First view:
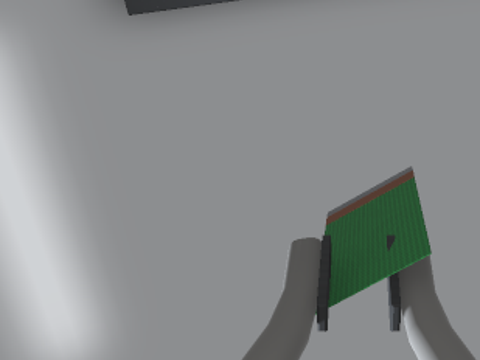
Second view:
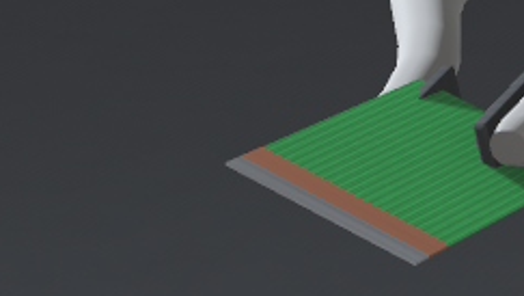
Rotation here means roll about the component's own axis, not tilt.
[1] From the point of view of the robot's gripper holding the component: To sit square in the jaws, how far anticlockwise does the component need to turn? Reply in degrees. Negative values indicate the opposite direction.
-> -30.6
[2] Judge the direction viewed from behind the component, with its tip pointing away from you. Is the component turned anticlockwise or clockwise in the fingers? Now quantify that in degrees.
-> 30.6° anticlockwise
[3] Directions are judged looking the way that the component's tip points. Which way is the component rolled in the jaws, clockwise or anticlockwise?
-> Anticlockwise
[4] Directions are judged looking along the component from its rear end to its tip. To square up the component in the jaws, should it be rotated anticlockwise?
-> No
